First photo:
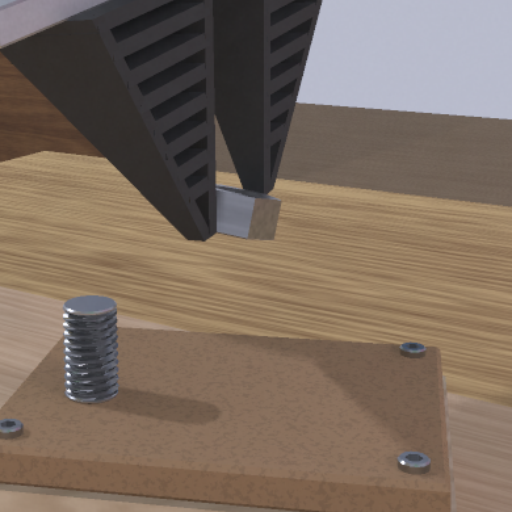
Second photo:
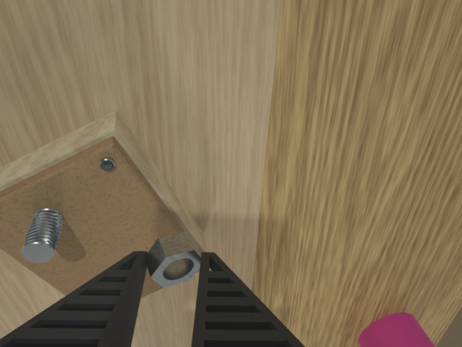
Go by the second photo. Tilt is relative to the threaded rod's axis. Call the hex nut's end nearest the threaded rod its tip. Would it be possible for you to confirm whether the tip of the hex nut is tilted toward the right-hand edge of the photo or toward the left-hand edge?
It is tilted toward the left-hand edge.
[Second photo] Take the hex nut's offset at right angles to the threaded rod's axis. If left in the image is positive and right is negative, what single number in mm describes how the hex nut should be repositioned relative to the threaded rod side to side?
+41.5 mm
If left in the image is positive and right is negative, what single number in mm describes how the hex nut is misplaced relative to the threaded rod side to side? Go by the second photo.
-41.5 mm
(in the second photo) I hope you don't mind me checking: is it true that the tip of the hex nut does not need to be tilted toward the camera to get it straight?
Yes
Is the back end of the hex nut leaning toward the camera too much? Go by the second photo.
No
